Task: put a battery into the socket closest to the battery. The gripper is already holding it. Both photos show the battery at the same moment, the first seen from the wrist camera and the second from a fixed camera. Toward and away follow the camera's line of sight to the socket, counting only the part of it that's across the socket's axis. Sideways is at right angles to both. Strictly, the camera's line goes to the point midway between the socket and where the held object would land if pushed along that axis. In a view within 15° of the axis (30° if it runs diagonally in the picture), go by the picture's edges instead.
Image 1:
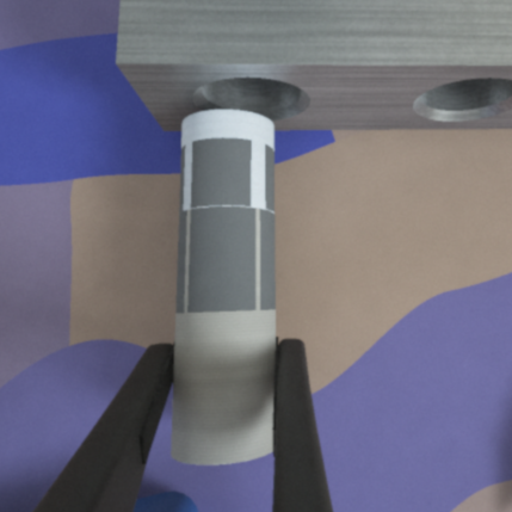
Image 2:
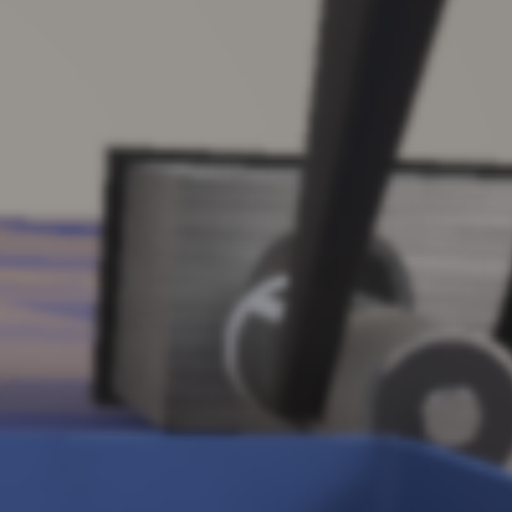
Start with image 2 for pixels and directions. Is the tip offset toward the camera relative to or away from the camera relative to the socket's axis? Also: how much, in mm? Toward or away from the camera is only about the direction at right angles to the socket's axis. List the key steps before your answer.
Image 2: tip at (293, 346), socket at (328, 306)
Image 1: tip at (228, 124), socket at (252, 102)
Let g be the gap along the axis, d the offset away from image 2's camera, and s the offset downward in image 2
s ≈ 7.5 mm
In image 2 it looks -2.7 mm out along the axis: 0.29 g + 0.96 d - 0.03 s = -2.7
In image 1 it looks 5.4 mm out along the axis: 0.93 g + 0.1 d + 0.36 s = 5.4
Solving: g = 3.3 mm, d = -3.6 mm
=> Toward, 3.6 mm

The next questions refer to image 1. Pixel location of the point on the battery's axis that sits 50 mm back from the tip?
(226, 348)

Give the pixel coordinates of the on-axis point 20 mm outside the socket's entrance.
(252, 188)

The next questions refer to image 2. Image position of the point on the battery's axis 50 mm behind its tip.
(397, 393)

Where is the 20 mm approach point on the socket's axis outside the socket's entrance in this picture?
(368, 321)

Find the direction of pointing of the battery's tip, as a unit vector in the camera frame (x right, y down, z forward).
[-0.05, -0.13, 0.99]

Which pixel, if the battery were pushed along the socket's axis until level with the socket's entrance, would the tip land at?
(287, 343)

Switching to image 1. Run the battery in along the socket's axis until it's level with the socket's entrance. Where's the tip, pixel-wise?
(229, 111)
